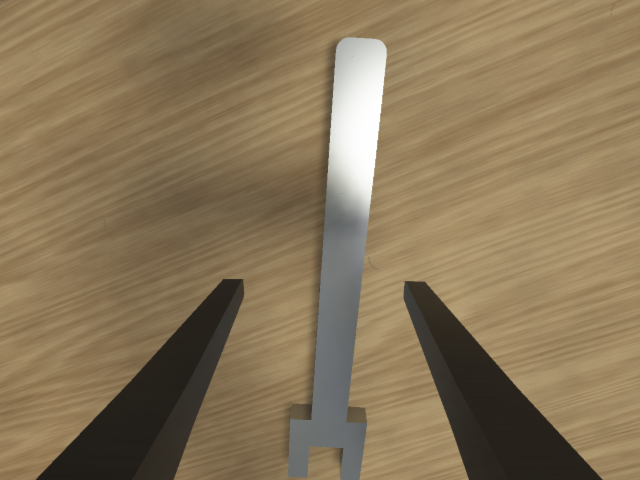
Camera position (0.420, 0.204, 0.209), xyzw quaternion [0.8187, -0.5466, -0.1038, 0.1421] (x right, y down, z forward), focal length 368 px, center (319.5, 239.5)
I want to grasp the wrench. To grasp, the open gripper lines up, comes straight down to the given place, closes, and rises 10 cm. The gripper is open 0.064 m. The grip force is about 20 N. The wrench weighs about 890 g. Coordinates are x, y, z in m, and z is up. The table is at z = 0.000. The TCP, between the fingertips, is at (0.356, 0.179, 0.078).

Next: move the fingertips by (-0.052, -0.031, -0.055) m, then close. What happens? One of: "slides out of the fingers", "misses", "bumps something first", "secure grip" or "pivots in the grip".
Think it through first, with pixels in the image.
Open fingertips: (284, 333) and (392, 335)
Their height above the table: 0.023 m
Way in: clear.
Between the pads: nothing. They close 0.009 m short of it.
Answer: misses
